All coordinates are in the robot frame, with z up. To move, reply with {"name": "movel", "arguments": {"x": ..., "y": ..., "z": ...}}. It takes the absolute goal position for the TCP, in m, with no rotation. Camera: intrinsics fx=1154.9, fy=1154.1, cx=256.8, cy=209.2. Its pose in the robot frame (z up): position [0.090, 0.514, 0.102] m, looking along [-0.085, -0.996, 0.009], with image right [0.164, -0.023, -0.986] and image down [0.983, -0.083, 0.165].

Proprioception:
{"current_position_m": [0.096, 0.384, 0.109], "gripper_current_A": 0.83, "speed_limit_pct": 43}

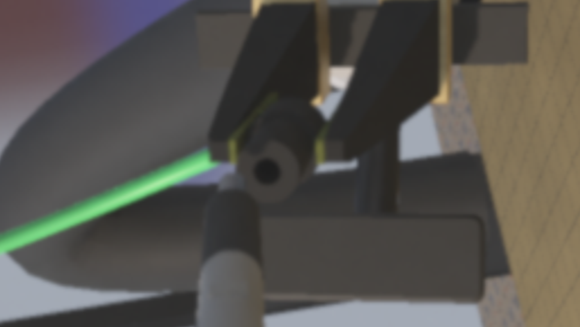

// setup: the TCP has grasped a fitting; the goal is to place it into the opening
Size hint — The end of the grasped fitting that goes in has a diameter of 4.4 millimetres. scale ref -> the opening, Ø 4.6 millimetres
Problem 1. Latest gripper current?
0.83 A

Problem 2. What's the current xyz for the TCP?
[0.096, 0.384, 0.109]

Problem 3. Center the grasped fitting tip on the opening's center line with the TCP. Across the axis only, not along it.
{"name": "movel", "arguments": {"x": 0.096, "y": 0.385, "z": 0.104}}
